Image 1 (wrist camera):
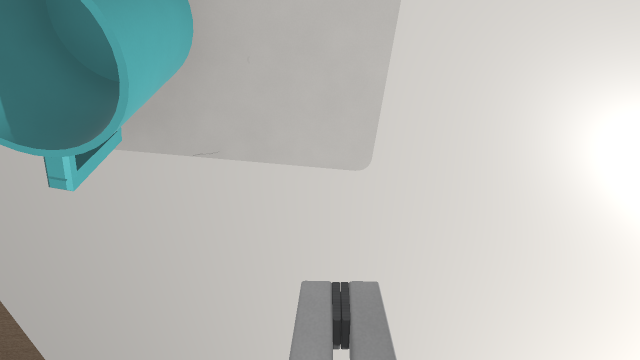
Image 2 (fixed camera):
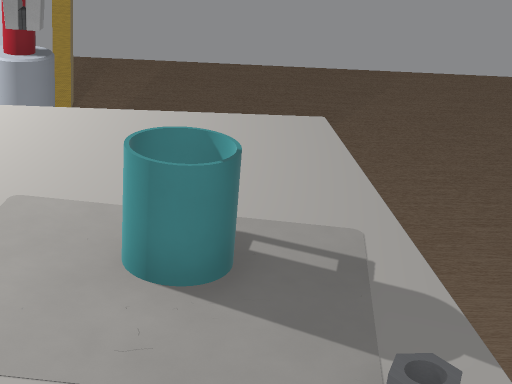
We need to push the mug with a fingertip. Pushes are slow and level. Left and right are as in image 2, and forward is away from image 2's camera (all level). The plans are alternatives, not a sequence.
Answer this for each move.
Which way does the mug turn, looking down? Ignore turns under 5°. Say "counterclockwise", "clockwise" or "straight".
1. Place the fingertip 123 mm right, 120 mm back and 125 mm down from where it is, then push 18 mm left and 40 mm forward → clockwise
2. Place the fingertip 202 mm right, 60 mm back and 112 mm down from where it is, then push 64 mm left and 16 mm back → clockwise
